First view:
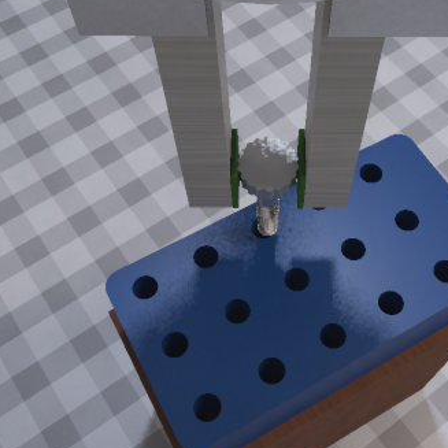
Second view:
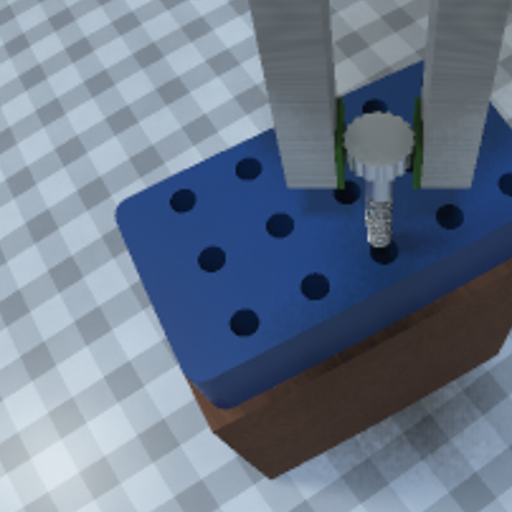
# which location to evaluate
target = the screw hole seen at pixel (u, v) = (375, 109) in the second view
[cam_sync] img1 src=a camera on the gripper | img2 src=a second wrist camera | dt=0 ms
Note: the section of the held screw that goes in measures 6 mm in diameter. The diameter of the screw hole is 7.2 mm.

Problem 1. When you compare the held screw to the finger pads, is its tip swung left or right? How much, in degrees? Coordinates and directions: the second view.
0°

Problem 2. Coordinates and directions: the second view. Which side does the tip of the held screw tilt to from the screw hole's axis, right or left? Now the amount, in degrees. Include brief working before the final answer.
Tip at (379, 237)
30 mm back along its center line: (379, 164)
If it were straight, that would be at (379, 174)
The difference has a component of 0.4 px left
At about 4.84 px/mm, that's 0.4 / 4.84 = 0.1 mm
Its top leans asin(0.1 / 30) = 0° that way
=> 0°

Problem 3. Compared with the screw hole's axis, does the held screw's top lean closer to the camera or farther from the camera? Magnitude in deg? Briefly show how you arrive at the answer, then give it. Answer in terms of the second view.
Tip at (379, 237)
30 mm back along its center line: (379, 164)
If it were straight, that would be at (379, 174)
The difference has a component of 10.9 px farther from the camera
At about 4.14 px/mm, that's 10.9 / 4.14 = 2.6 mm
Its top leans asin(2.6 / 30) = 5° that way, so its tip points closer to the camera
=> Farther, 5°

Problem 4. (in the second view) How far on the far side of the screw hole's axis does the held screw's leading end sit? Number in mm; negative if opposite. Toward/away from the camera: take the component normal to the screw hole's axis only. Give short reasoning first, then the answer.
The second view: tip at (379, 237), screw hole at (375, 109)
The first view: tip at (267, 226), screw hole at (271, 370)
Let g be the gap along the axis, d the offset away from the second view's camera, and s the offset to the right in the second view
s ≈ 1.0 mm
In the second view it looks -30.9 mm out along the axis: 0.58 g + 0.81 d = -30.9
In the first view it looks 40.4 mm out along the axis: 0.25 g - 0.97 d - 0.03 s = 40.4
Solving: g = 3.6 mm, d = -40.7 mm
=> -40.7
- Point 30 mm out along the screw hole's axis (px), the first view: (272, 335)
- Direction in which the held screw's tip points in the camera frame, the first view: [-0.01, 0.38, 0.92]
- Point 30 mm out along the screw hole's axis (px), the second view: (374, 37)
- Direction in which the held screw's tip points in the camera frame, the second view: [0.00, 0.54, 0.84]
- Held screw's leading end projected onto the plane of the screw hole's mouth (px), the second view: (379, 244)
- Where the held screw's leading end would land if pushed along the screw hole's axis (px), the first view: (267, 233)
